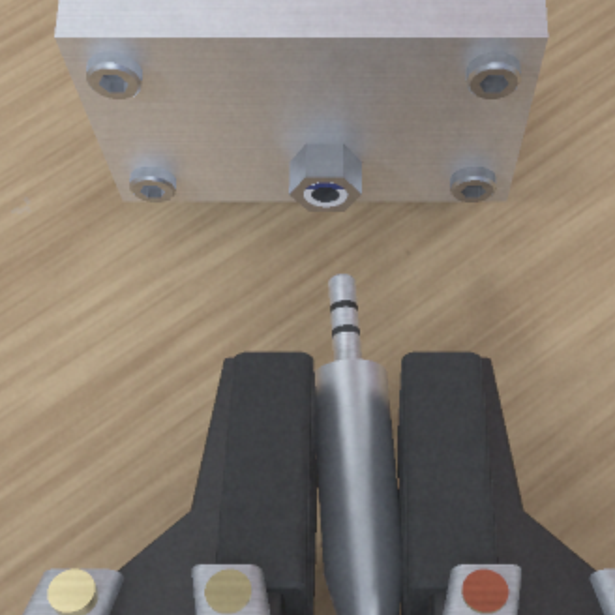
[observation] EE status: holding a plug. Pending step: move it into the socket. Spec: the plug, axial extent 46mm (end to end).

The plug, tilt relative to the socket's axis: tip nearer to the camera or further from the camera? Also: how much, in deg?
further, 3°
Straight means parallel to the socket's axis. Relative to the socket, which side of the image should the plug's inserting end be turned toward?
Right
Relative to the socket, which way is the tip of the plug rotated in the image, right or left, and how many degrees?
Left, 4 degrees
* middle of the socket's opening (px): (325, 194)
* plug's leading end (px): (341, 278)
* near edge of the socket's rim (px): (325, 186)
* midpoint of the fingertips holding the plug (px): (357, 400)
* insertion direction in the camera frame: [0.00, -0.95, 0.32]
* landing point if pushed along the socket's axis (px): (342, 192)
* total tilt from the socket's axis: 5°
